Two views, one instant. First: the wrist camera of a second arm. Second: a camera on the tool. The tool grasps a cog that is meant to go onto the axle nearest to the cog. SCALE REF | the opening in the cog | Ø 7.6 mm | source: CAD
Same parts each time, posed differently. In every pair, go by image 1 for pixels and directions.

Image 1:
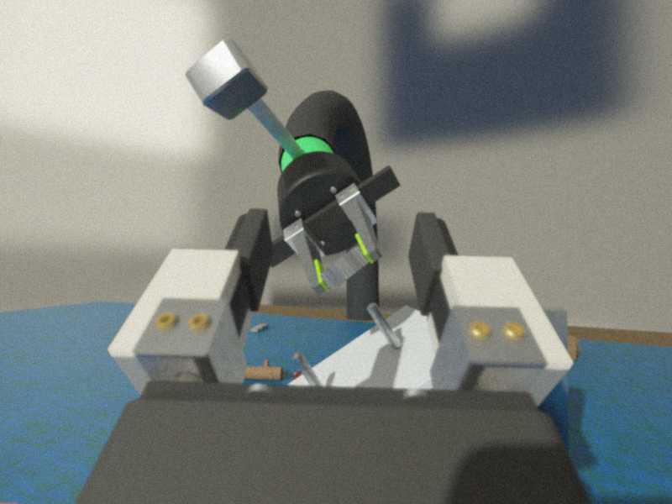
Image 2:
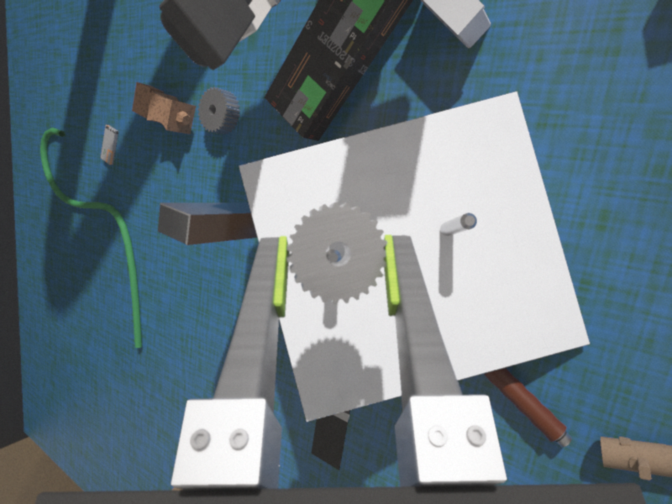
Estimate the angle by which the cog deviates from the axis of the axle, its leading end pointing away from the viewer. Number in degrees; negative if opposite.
-7
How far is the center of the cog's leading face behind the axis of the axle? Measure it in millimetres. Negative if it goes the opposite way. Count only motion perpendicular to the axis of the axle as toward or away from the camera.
-1.4
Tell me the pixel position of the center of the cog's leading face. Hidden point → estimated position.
(351, 276)
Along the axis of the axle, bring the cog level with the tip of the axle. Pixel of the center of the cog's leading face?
(369, 305)
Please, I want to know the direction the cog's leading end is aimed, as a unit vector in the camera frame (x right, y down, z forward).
[0.62, 0.78, -0.10]

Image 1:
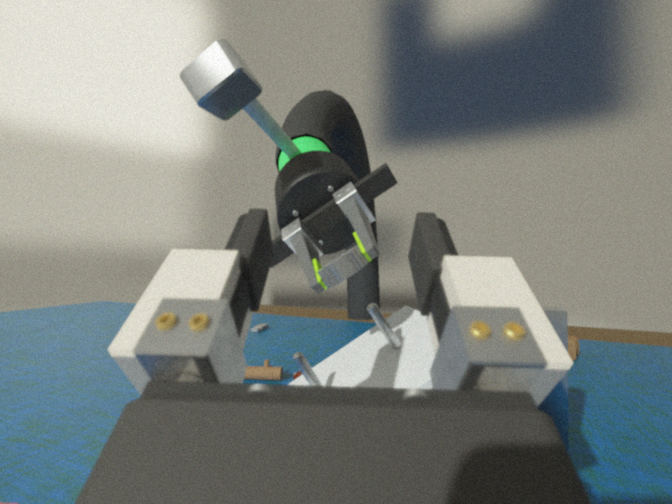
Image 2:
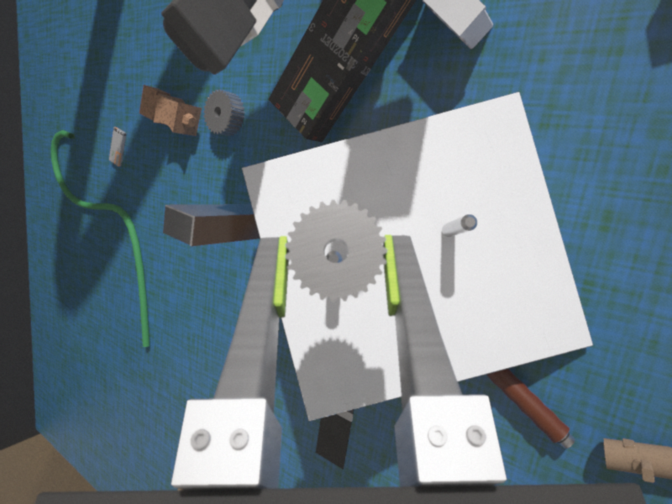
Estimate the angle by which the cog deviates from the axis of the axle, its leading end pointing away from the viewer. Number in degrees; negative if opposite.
0
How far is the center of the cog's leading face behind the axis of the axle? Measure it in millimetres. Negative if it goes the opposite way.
-1.4
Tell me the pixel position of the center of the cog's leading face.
(348, 274)
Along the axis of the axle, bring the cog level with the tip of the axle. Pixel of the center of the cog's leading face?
(368, 306)
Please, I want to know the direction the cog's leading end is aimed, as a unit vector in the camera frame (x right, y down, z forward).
[0.55, 0.83, 0.03]
